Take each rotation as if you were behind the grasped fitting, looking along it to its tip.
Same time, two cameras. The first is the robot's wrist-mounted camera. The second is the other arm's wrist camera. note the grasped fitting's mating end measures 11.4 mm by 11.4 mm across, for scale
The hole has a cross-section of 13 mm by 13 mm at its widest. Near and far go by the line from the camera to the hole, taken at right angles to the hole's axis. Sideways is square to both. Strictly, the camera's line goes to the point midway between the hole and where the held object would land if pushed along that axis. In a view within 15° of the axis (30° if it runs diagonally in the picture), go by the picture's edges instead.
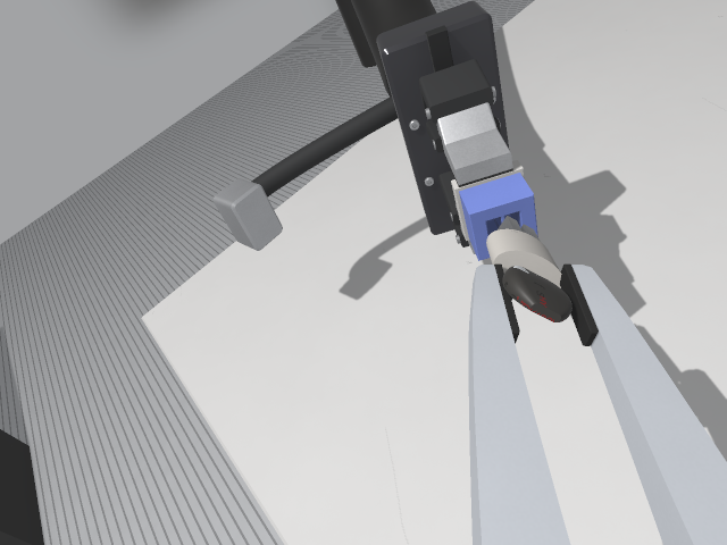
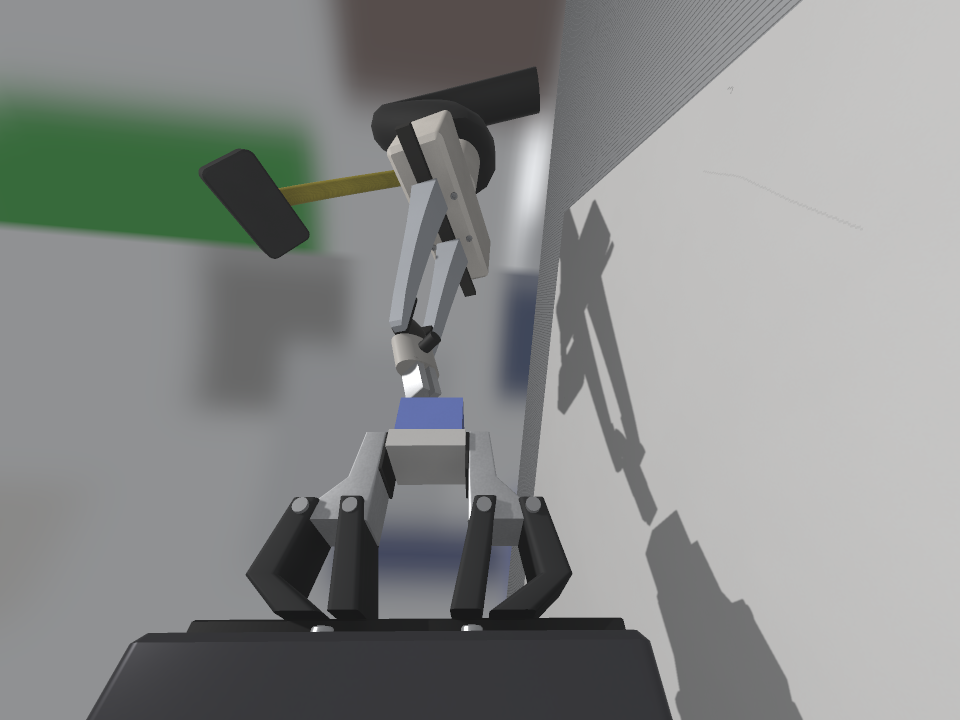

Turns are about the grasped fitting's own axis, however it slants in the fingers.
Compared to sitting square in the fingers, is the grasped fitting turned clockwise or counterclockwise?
clockwise
